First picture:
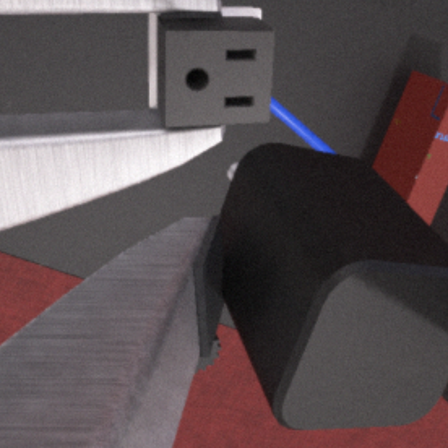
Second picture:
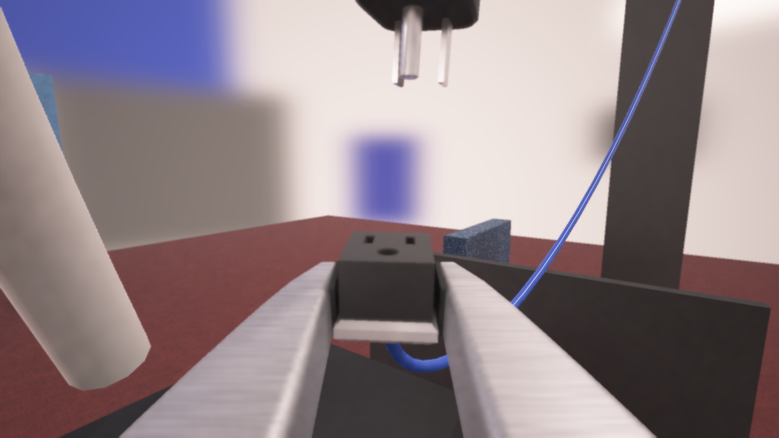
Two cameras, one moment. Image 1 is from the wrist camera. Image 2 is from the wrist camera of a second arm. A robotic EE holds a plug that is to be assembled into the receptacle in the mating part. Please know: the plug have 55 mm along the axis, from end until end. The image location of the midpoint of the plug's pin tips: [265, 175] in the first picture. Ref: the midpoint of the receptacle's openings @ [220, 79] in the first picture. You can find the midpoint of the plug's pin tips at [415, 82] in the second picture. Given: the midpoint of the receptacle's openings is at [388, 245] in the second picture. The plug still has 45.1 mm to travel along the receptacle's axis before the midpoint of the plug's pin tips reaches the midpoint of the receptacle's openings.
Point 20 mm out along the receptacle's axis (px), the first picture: [238, 104]
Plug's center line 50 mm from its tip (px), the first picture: [372, 332]
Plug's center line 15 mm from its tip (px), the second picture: [419, 20]
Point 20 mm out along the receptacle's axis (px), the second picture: [389, 177]
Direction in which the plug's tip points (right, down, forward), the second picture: [-0.05, 0.98, 0.21]
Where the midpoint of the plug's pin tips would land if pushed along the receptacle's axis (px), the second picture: [411, 245]
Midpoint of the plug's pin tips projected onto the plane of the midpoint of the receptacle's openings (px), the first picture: [219, 102]

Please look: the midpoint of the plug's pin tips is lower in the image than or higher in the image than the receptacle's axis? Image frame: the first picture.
Lower

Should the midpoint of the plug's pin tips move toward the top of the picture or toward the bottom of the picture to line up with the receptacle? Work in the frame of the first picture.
Up

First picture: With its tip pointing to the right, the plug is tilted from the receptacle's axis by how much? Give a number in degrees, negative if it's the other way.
-2

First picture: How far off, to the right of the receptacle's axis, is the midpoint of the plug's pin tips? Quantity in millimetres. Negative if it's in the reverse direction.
-0.7

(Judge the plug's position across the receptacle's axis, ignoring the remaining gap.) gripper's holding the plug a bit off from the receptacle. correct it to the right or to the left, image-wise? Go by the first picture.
to the right

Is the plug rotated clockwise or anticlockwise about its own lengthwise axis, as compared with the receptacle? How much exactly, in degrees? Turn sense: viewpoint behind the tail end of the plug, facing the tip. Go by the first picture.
Clockwise, 16 degrees

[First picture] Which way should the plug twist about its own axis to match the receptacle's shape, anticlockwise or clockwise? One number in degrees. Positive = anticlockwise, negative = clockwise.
+16

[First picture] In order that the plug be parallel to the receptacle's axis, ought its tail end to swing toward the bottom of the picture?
No

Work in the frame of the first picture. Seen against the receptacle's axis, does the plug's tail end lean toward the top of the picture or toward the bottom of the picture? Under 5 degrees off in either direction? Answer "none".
none

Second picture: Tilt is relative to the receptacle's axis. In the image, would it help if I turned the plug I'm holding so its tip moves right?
Yes

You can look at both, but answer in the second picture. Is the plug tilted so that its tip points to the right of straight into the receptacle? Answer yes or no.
no

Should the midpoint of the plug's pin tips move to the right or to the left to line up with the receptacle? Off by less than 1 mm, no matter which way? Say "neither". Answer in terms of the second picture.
Left

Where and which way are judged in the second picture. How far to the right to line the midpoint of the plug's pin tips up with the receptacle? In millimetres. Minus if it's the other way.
-6.5
